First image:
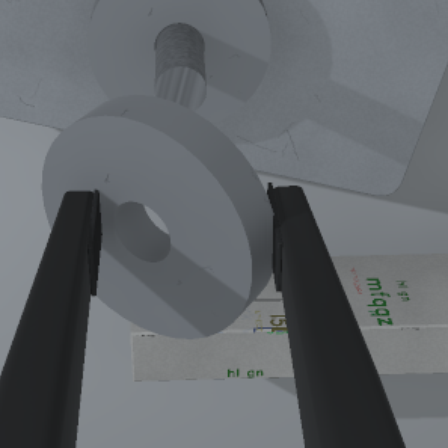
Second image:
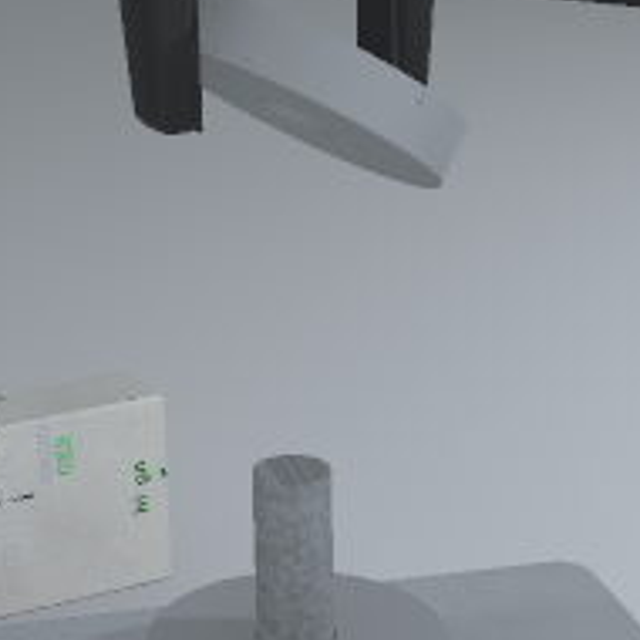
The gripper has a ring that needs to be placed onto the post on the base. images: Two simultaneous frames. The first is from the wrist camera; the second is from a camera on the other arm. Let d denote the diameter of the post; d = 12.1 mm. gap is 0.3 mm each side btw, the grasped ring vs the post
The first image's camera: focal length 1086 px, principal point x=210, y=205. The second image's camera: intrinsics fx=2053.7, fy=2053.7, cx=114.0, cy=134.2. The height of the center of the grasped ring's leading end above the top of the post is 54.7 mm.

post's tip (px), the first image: x=180, y=90
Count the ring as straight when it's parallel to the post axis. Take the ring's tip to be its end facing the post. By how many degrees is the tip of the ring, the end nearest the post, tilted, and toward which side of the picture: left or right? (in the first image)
34° to the right
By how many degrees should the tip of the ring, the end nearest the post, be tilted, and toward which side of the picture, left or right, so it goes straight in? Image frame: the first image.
34° to the left
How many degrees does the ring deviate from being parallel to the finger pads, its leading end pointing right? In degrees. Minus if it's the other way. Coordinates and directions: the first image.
34
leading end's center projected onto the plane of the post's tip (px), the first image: x=169, y=89
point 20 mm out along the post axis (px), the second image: x=287, y=344
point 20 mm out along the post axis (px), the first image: x=181, y=128
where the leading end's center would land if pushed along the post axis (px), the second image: x=307, y=467
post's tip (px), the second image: x=291, y=469
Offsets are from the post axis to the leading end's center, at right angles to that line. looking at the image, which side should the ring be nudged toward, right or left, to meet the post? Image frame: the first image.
right
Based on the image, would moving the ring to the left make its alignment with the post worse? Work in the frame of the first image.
Yes
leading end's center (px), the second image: x=296, y=118
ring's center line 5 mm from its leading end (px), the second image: x=311, y=87
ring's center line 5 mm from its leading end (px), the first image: x=155, y=220
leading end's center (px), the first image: x=170, y=207
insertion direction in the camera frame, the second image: [0.05, 0.97, 0.22]
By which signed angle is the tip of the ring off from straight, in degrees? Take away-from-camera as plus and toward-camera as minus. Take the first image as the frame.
-5°
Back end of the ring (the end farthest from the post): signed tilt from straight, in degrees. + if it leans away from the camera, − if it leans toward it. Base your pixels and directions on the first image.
5°
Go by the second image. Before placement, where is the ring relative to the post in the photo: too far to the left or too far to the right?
It's too far to the right.
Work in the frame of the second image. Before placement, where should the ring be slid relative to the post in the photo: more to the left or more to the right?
It should be slid more to the left.
